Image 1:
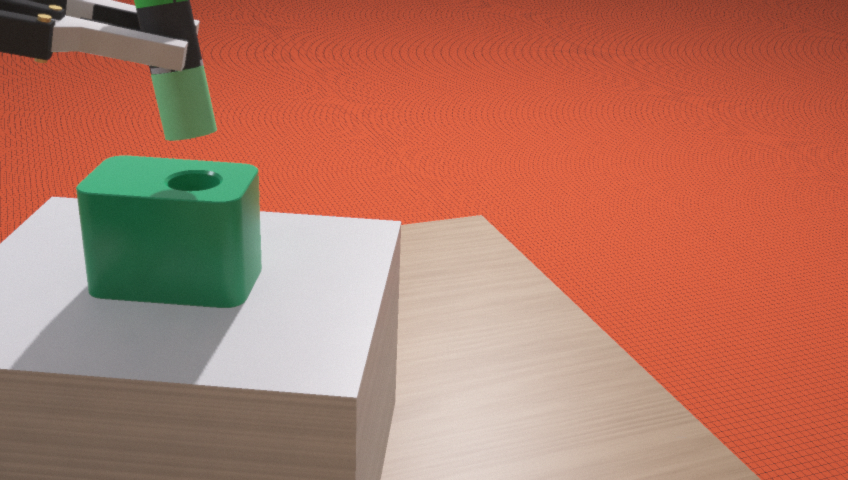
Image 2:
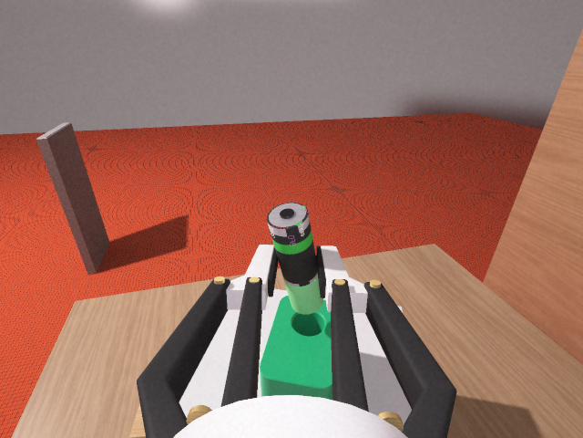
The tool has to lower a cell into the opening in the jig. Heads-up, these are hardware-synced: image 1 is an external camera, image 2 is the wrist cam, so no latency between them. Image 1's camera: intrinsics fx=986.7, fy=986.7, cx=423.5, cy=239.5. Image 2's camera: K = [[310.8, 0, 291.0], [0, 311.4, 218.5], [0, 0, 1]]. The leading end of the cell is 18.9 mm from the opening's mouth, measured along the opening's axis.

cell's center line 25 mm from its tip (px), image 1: (178, 74)
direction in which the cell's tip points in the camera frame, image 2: [0.17, 0.77, 0.62]
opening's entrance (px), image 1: (193, 180)

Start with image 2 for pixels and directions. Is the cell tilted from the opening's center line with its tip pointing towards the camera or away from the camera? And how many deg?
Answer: 11° away

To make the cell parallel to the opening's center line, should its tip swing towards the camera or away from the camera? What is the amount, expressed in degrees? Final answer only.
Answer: 11° towards
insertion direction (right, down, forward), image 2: [-0.01, 0.88, 0.48]
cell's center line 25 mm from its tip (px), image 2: (301, 274)
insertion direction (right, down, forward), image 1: [-0.04, 0.90, 0.43]
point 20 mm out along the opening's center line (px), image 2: (309, 299)

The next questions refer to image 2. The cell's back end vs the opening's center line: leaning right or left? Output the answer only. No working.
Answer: left

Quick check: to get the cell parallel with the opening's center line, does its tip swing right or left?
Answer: left
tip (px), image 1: (191, 135)
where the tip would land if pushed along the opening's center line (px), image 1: (194, 178)
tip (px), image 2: (307, 300)
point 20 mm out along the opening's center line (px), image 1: (190, 134)
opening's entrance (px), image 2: (308, 321)
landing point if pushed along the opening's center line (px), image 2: (306, 321)

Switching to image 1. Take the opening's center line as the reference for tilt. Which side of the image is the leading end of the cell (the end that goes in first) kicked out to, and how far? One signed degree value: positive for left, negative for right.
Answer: -8°

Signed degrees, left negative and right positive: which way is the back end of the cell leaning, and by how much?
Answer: -8°
